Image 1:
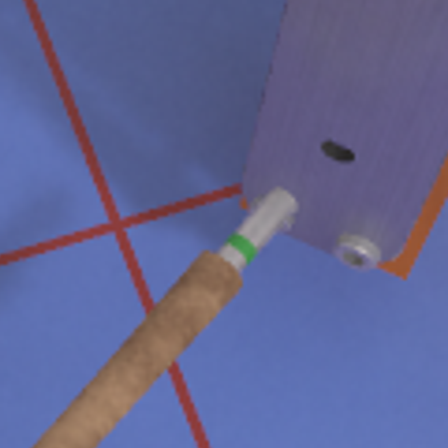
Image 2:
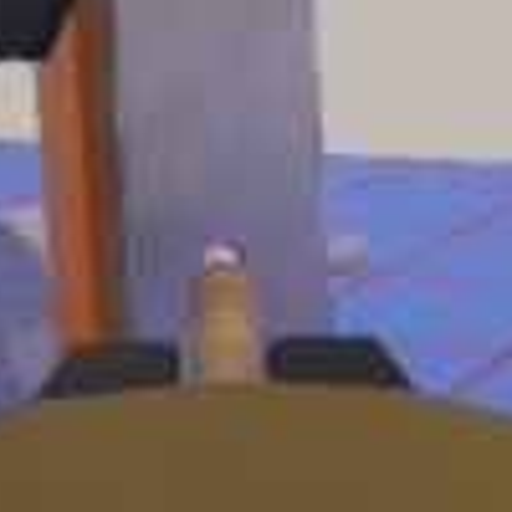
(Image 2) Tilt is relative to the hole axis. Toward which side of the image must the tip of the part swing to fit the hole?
Left
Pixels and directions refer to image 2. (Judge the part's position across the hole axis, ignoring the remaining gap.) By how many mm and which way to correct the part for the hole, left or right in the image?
3.2 mm right
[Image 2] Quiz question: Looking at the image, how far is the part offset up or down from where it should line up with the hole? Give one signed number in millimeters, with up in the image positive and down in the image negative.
+2.2 mm
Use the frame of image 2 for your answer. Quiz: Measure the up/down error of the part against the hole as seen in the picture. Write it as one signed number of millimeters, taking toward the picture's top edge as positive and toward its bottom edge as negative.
+2.2 mm
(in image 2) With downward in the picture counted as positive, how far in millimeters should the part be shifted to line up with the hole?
+2.2 mm
